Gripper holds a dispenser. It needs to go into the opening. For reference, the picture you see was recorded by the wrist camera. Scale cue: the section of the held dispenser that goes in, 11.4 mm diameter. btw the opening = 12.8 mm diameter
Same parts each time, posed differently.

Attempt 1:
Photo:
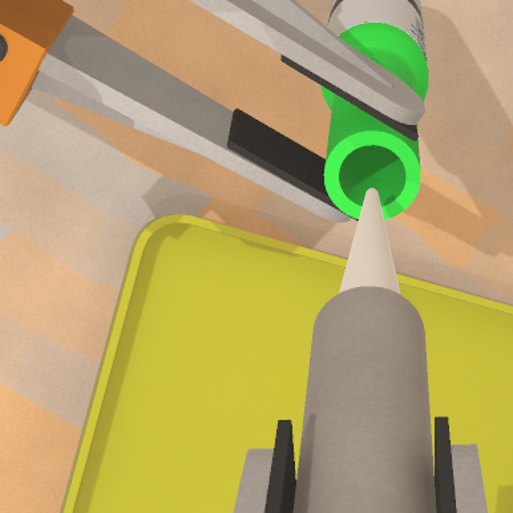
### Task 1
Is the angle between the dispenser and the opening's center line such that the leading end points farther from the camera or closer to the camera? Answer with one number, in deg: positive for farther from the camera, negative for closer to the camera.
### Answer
0.0

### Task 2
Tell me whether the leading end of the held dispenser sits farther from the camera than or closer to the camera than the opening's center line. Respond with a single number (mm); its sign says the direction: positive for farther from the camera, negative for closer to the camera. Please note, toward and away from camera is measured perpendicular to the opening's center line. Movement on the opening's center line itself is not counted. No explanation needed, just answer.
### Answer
0.0

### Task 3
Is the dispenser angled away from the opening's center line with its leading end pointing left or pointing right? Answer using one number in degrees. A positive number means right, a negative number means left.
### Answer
0.0

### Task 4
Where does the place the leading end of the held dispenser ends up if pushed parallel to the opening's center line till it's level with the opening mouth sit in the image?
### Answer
(372,177)

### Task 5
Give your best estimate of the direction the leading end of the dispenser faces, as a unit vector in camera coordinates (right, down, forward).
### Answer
[-0.02, -0.49, 0.87]

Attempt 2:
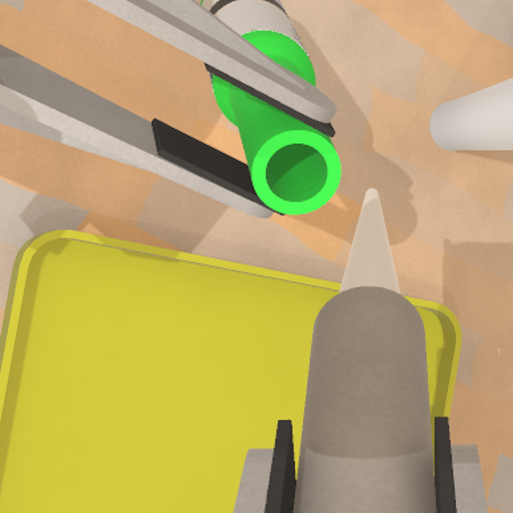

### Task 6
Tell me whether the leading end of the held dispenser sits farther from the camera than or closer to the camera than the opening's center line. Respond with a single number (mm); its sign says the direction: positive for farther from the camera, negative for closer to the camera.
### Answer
-1.7

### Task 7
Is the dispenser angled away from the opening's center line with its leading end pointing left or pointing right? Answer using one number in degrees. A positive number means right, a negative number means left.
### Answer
10.6

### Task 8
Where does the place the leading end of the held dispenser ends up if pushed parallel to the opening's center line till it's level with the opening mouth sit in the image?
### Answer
(347,143)

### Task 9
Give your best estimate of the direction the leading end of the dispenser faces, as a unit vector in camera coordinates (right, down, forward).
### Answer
[-0.02, -0.49, 0.87]

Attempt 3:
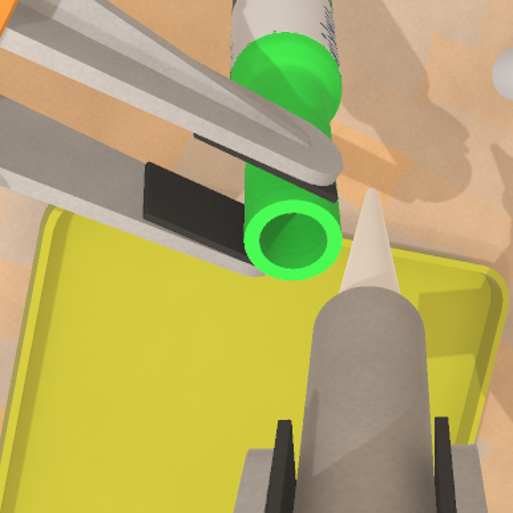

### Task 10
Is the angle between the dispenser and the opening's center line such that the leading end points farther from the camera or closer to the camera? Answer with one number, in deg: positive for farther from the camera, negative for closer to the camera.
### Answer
9.9

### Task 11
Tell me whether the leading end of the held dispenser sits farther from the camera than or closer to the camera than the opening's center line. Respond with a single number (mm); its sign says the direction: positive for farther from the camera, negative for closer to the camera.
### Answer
-9.2

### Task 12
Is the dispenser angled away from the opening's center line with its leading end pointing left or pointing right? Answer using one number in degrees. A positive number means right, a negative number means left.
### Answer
4.4

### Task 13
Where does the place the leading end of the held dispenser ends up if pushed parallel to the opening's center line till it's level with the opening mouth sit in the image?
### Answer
(371,192)

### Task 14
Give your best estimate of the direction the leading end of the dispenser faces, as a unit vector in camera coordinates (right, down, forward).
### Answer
[-0.02, -0.49, 0.87]

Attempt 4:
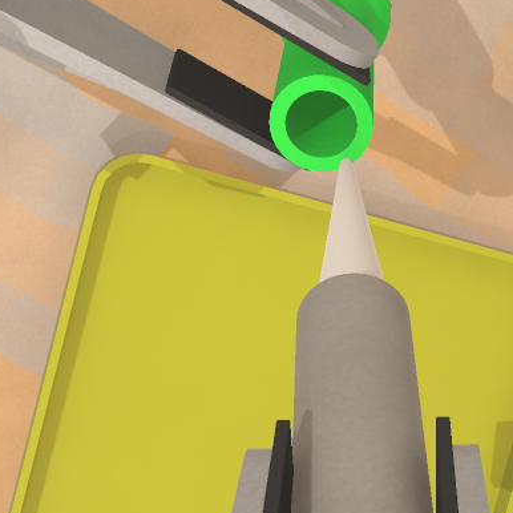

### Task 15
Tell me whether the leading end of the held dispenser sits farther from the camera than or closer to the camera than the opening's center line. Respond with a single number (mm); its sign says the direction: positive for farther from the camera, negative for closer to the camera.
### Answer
7.0

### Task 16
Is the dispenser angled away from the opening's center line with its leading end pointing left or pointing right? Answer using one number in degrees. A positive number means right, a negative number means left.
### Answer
-2.5

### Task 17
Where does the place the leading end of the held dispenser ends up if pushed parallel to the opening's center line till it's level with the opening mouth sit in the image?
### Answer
(346,162)

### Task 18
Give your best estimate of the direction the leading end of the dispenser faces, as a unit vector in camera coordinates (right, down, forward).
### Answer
[-0.06, -0.54, 0.84]

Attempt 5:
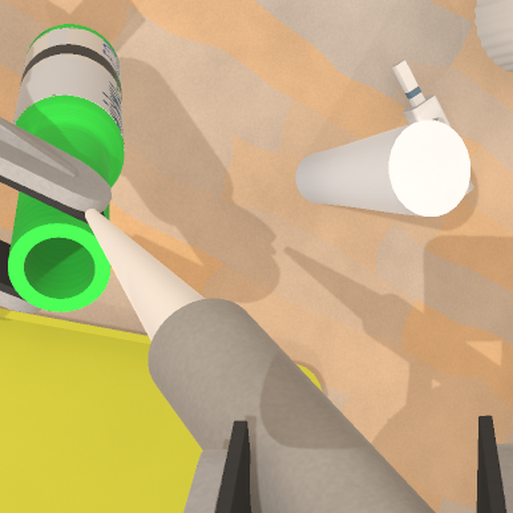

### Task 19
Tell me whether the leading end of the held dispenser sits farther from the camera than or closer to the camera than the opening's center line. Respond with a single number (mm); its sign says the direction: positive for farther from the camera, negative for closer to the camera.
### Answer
-16.0

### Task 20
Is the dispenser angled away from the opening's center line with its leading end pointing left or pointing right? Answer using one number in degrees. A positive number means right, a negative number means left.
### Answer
-17.1

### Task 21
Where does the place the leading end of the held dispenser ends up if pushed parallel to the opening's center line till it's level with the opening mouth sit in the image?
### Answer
(91,191)

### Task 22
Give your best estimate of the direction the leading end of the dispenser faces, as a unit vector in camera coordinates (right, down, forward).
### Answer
[-0.50, -0.43, 0.75]

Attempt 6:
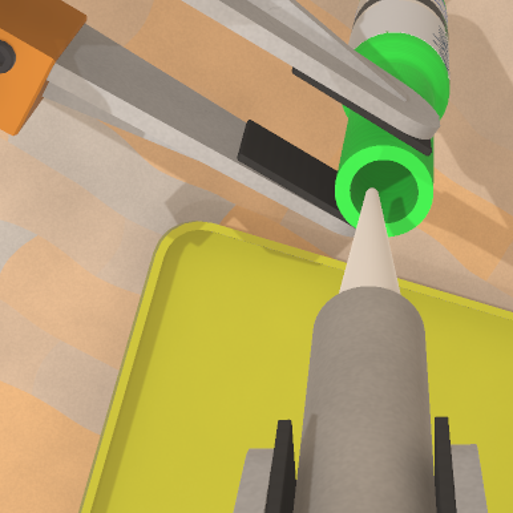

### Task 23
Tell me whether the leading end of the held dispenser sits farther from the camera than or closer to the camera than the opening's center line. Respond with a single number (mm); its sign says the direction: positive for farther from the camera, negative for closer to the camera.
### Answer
-0.6

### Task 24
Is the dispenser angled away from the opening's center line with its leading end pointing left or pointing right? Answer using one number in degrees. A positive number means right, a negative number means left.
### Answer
-2.3

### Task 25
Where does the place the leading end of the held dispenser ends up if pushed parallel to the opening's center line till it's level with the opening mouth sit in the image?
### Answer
(372,187)

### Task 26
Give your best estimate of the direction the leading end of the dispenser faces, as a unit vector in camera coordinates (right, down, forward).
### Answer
[-0.02, -0.49, 0.87]

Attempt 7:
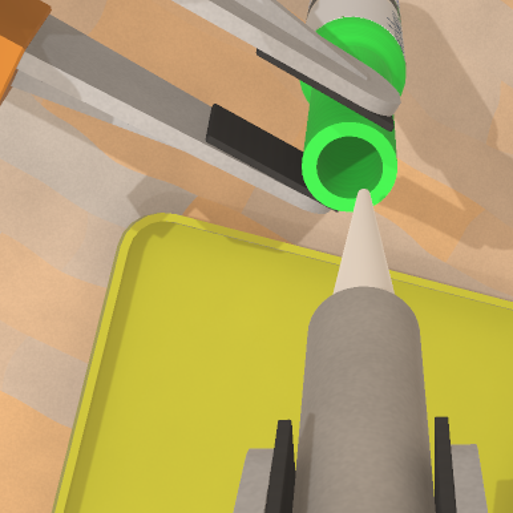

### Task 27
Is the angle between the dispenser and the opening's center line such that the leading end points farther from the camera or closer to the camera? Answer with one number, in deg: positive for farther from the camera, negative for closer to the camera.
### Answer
0.0

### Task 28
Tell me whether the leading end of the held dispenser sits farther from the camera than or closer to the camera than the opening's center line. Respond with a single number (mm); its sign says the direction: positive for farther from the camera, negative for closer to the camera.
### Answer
0.5

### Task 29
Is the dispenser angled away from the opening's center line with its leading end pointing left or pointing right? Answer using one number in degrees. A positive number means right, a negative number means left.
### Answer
0.0

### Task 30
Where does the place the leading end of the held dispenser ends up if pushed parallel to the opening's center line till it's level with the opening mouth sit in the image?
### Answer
(363,170)

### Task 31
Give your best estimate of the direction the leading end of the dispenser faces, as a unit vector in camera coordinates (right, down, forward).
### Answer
[-0.03, -0.48, 0.87]

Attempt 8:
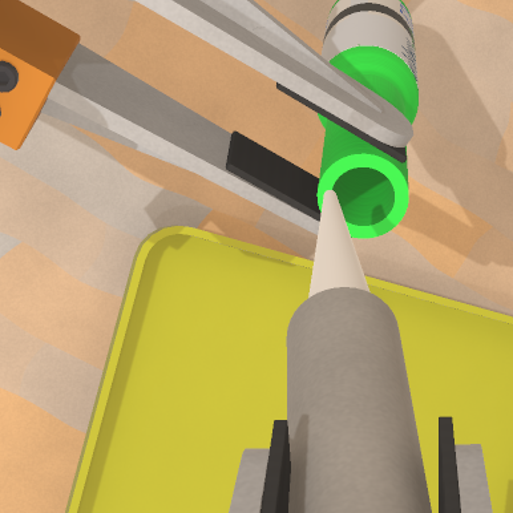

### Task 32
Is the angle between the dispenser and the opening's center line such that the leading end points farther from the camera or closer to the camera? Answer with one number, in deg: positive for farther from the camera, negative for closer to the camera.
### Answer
0.5

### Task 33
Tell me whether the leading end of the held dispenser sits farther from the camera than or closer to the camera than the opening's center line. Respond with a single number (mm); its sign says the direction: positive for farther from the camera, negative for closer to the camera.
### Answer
-7.5

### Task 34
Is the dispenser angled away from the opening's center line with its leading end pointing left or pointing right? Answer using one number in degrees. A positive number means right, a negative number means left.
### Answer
-4.4

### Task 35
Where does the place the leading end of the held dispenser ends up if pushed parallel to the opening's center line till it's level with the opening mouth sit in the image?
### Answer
(333,159)

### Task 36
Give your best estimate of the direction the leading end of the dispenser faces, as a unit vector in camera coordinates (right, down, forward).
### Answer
[-0.09, -0.48, 0.87]
